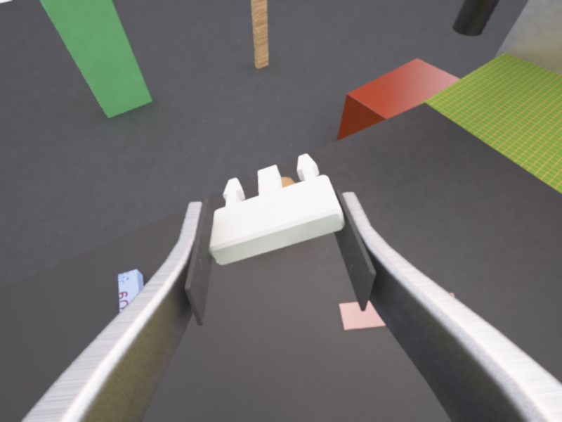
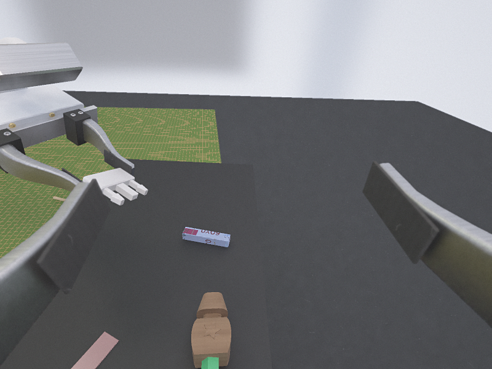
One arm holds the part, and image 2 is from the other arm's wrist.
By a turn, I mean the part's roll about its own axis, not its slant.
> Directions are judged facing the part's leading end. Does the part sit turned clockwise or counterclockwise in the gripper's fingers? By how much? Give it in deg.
17° clockwise
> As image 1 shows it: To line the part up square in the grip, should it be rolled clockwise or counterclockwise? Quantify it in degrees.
17° clockwise
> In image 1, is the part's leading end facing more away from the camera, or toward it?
Away
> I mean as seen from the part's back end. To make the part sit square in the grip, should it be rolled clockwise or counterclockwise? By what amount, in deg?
17° clockwise
